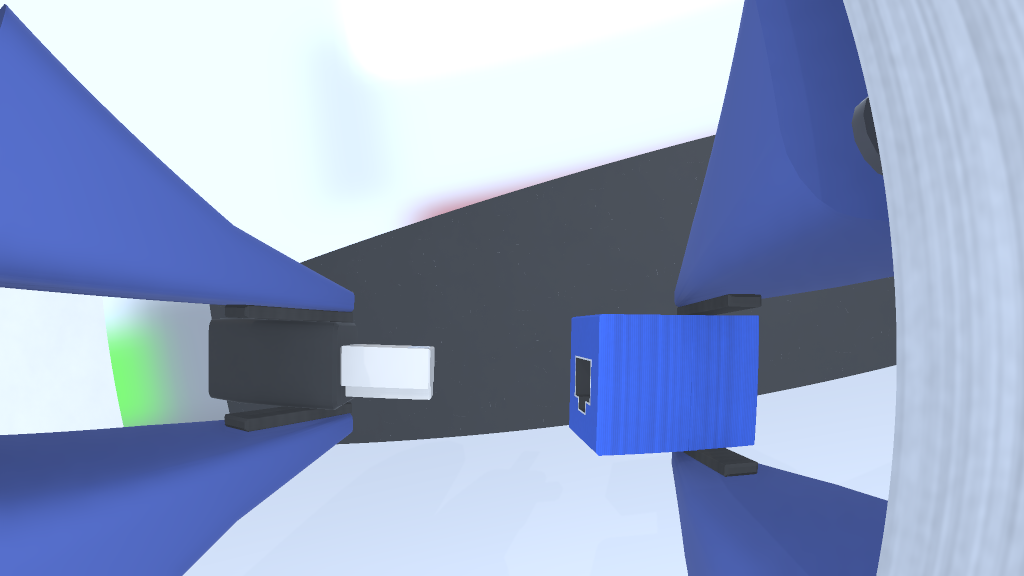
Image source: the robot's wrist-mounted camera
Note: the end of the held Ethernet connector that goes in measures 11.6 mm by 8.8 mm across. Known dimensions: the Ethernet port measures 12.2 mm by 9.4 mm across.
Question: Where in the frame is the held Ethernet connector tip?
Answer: (432, 366)

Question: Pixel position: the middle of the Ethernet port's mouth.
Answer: (582, 379)

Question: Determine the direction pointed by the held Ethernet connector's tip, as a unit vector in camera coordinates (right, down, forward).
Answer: [1.00, 0.03, 0.08]

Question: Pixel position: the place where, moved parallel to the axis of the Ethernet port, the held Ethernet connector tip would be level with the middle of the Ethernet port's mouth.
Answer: (584, 368)

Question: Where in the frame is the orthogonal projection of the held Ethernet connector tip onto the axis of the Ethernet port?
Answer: (432, 377)

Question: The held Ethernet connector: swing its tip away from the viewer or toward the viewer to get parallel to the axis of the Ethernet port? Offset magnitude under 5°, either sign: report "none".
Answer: none

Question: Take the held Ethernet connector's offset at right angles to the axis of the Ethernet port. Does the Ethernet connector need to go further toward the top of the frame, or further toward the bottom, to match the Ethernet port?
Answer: Further toward the bottom

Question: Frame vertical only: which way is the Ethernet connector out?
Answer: Toward the top

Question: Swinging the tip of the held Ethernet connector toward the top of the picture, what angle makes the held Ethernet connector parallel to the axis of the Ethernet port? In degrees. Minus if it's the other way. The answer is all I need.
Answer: 0
